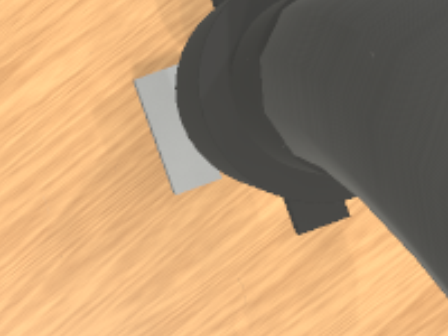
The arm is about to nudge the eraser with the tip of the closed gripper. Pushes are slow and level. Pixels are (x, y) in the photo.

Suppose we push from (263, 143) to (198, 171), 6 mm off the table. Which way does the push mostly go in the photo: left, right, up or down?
left

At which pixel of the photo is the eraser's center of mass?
(176, 128)

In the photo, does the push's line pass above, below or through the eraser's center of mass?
Below it

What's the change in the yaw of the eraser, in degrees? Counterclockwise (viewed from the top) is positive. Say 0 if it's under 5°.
-25
